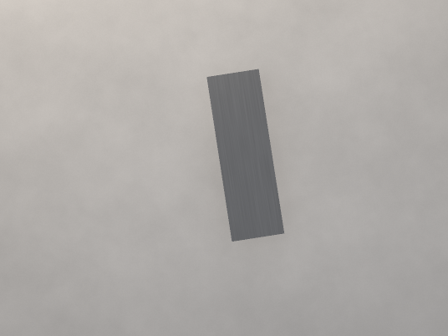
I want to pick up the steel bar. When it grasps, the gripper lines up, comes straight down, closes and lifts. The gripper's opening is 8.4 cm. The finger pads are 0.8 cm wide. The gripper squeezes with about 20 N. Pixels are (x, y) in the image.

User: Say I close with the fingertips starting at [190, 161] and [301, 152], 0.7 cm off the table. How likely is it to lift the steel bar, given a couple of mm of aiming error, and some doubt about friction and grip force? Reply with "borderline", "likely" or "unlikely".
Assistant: likely
